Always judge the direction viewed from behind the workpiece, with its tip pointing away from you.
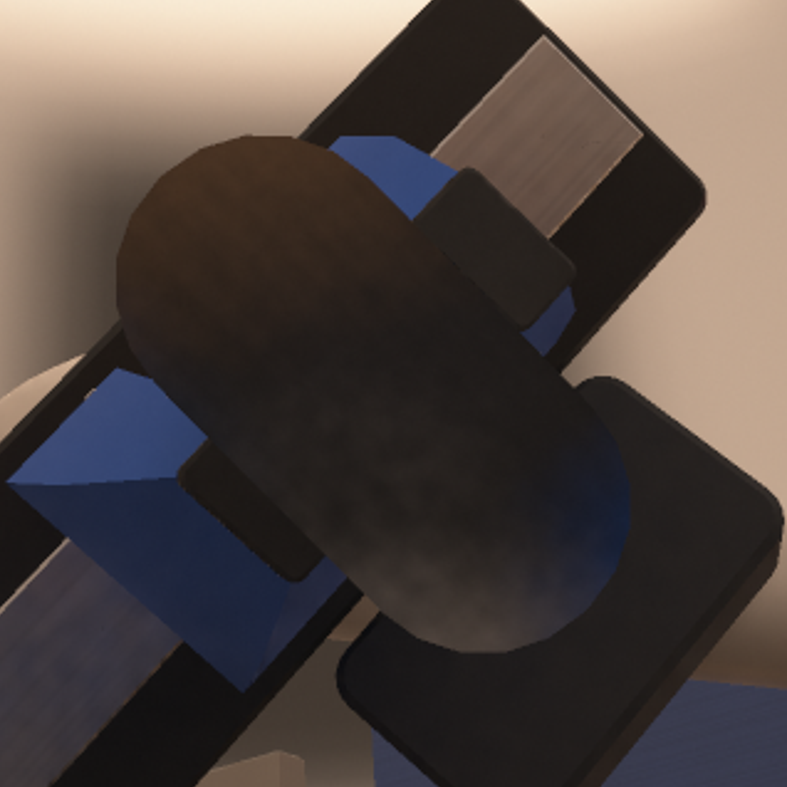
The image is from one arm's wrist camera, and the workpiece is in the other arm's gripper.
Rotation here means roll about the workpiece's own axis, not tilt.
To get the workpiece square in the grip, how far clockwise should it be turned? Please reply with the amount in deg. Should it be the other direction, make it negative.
+3.1

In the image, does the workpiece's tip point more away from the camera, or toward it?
toward
